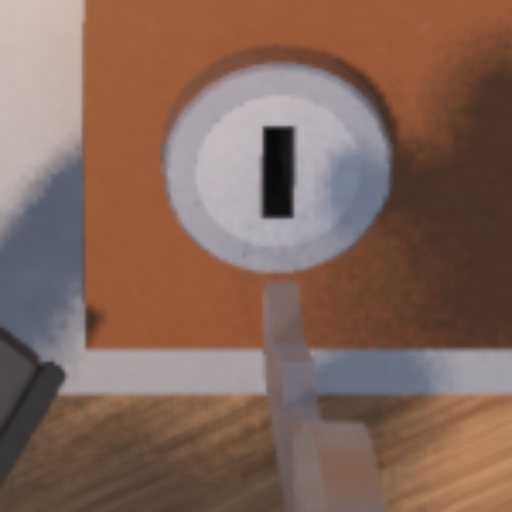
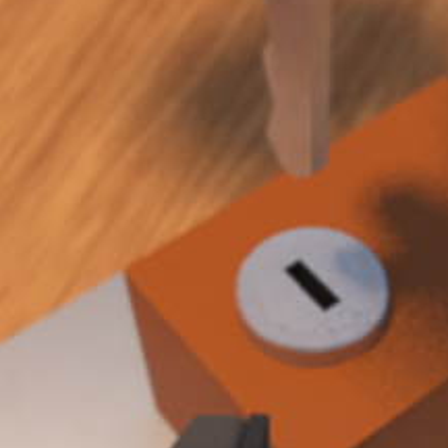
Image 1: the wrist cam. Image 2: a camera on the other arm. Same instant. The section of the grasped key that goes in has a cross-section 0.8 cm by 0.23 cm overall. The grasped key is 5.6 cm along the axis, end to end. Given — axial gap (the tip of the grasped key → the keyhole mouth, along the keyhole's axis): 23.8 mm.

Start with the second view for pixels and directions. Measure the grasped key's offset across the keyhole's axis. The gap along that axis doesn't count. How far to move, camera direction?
1.3 mm away from the camera.
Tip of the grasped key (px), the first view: [277, 308]
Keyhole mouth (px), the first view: [278, 171]
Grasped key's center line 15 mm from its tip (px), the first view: [296, 414]
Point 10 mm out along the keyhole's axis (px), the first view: [288, 225]
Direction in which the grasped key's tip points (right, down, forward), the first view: [0.00, -0.26, 0.96]
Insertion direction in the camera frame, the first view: [0.00, -0.26, 0.96]
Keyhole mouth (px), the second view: [311, 285]
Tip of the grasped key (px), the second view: [296, 167]
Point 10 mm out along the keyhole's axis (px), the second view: [311, 236]
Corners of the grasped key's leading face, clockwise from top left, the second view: [281, 165], [297, 156], [311, 168], [294, 178]
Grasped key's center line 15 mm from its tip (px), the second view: [294, 64]
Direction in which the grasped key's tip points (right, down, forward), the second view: [0.04, 0.58, 0.81]
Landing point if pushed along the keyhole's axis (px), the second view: [298, 293]
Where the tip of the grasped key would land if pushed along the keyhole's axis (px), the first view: [253, 171]

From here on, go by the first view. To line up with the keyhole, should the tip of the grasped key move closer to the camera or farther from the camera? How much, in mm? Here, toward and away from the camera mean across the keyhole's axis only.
0.5 mm farther
